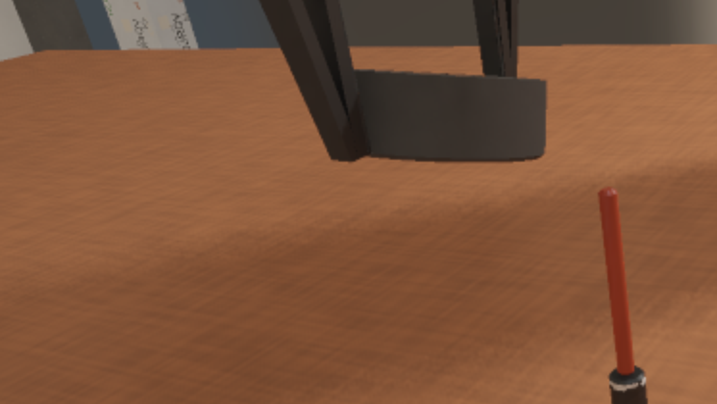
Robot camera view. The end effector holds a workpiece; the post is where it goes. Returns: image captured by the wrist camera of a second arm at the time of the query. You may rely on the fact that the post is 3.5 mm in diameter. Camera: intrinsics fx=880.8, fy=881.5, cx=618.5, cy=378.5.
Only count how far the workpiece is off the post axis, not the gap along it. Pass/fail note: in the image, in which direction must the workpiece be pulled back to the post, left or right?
Right
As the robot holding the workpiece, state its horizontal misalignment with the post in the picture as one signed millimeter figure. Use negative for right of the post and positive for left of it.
+29.2 mm
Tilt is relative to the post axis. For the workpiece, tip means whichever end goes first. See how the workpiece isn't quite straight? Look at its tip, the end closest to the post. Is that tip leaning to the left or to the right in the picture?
Left
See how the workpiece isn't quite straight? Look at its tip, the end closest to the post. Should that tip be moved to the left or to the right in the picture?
Right
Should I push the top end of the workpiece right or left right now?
Left
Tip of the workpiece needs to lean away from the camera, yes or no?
Yes
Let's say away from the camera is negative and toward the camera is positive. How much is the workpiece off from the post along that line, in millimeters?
-14.4 mm
